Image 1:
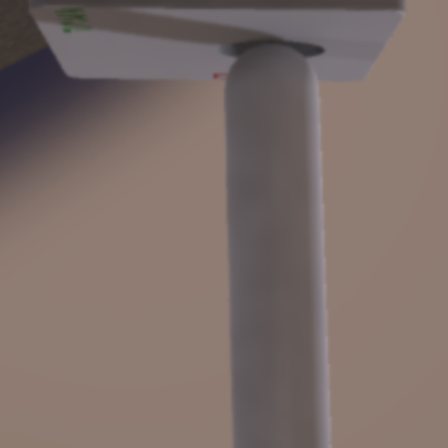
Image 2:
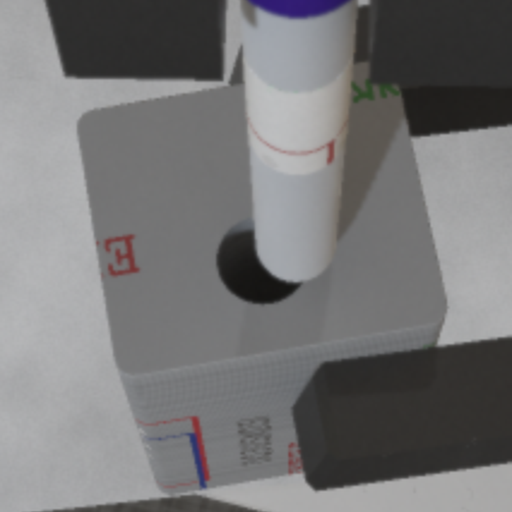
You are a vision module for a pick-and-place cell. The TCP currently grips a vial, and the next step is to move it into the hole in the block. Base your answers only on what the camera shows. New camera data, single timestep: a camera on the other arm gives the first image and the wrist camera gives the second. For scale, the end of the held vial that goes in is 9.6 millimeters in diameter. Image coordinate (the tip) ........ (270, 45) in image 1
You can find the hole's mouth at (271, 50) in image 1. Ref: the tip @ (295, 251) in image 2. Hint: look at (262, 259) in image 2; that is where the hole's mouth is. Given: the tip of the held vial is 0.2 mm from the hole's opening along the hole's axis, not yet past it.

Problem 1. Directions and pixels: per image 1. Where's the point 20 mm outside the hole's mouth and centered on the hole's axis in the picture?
(269, 242)

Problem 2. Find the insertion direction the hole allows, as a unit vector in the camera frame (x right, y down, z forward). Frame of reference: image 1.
[0.02, -0.99, 0.16]

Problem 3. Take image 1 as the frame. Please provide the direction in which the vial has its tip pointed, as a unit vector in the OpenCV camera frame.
[-0.01, -0.99, 0.16]

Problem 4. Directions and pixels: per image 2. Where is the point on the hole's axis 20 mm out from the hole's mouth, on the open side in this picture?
(261, 209)

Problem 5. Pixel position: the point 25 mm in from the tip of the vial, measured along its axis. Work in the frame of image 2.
(296, 194)

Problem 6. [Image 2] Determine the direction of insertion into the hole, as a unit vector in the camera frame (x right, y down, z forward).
[0.07, 0.32, 0.95]

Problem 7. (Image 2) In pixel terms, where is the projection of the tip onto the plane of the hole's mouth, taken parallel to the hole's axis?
(295, 252)

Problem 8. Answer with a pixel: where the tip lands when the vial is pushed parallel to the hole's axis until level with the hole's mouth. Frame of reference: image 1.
(270, 43)

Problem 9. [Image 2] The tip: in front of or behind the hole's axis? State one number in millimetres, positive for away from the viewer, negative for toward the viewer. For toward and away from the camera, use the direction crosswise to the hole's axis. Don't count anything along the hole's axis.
1.0

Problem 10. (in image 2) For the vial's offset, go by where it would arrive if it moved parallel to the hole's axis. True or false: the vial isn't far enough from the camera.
False

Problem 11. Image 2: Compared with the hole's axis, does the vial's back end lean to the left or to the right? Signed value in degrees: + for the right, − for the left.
0

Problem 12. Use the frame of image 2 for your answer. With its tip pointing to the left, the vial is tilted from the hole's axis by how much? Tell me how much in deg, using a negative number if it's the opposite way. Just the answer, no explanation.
0

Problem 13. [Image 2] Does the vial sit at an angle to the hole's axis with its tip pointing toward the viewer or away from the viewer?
away

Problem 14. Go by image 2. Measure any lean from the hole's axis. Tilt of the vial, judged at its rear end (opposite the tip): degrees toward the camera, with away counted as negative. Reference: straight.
2°
